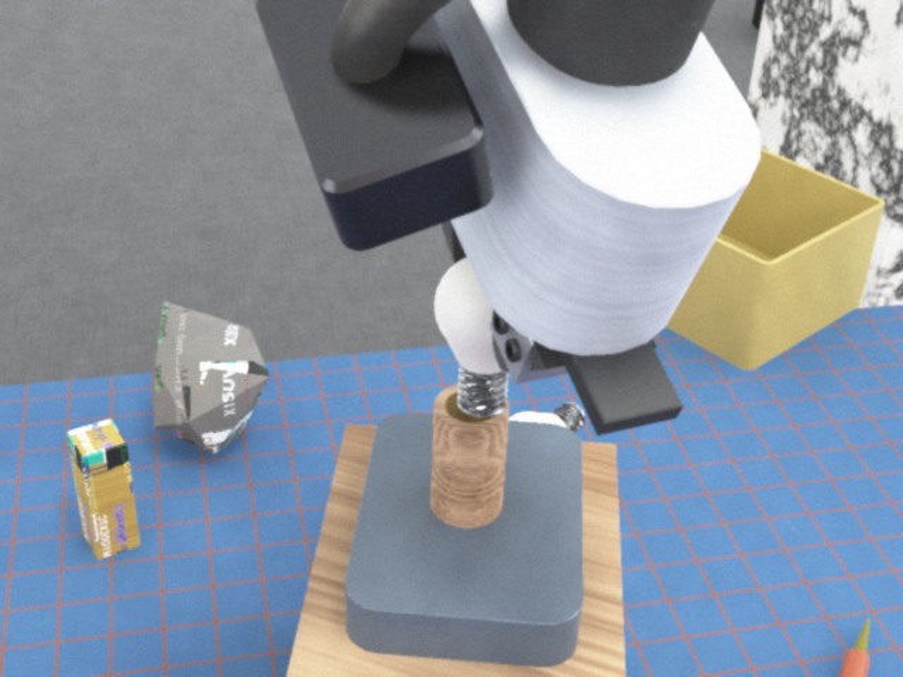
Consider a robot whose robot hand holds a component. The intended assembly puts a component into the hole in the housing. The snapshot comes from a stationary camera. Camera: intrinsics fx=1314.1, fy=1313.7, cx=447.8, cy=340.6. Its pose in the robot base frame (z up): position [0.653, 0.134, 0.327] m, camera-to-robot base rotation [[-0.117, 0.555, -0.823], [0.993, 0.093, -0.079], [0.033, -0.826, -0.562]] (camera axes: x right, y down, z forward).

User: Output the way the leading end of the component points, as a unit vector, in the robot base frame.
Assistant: [0.14, 0.01, -0.99]
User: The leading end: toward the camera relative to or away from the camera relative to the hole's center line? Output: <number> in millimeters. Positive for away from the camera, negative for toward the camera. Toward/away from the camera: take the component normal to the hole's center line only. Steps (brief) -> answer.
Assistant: Leading end at (481, 406), hole at (471, 406)
Gap along the axis ≈ 4.4 mm
Pushed straight in, it lands at (480, 418)
Its miss has a component of 12.4 px toward the camera
Scale that way ≈ 2.14 px/mm
Offset = 12.4 / 2.14 = 5.8 mm
=> -5.8
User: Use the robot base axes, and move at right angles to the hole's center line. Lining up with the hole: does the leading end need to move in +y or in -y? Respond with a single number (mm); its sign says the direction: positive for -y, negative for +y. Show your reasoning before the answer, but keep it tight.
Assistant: Move right ≈ -2.8 mm, along [-0.07, 1.00, 0.00]
Move away from the camera ≈ 5.8 mm, along [-1.00, -0.07, 0.00]
y: -2.8 × 1.0 + 5.8 × -0.07 = -3.2 mm
=> +3.2
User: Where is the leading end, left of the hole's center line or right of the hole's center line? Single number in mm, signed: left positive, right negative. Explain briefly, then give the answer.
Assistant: Leading end at (481, 406), hole at (471, 406)
Gap along the axis ≈ 4.4 mm
Pushed straight in, it lands at (480, 418)
Its miss has a component of 10.0 px right
Scale that way ≈ 3.53 px/mm
Offset = 10.0 / 3.53 = 2.8 mm
=> -2.8
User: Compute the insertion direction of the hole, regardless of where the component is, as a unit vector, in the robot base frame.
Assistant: [0.00, 0.00, -1.00]
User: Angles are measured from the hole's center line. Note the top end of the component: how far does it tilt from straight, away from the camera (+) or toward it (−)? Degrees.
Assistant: 8°
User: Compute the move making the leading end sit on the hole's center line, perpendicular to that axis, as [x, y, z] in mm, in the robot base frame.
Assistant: [-5.6, -3.2, 0.0]
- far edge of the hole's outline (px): (472, 389)
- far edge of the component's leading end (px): (482, 394)
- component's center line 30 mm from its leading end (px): (487, 308)
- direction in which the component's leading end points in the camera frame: [-0.04, 0.90, 0.44]
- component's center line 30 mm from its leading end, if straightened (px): (487, 316)
